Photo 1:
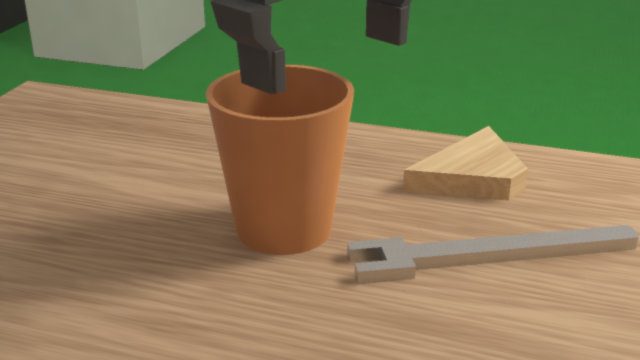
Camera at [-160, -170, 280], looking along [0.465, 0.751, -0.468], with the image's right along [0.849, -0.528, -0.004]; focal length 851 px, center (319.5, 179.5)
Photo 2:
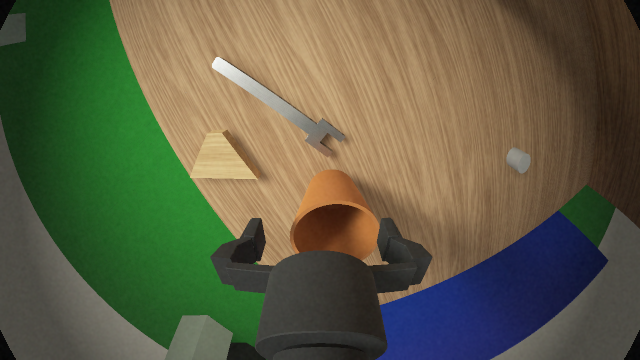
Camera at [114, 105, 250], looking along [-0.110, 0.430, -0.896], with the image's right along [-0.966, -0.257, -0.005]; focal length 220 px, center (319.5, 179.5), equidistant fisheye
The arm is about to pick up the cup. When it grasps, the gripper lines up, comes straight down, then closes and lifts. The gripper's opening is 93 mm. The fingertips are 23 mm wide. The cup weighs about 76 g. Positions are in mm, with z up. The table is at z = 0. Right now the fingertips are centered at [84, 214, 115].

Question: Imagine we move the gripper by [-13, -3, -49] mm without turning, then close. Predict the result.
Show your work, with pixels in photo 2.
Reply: Open fingertips: [288, 199] and [381, 199]
Their height above the table: 66 mm
Way in: clear.
The fingers overlap it by 29 mm from their tips.
Width at the pads: 77 mm
Once gripped, the pads press on it about 20° from head-on.
Weight: about 76 g
Center of mass: [333, 209], 28 mm horizontally from the middle of where it's gripped
The pads can hold that.
Answer: It's held firmly, and lifts cleanly.

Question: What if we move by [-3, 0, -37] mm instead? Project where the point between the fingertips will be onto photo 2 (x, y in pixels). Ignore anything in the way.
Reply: [324, 207]

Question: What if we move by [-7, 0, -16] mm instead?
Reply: [328, 221]
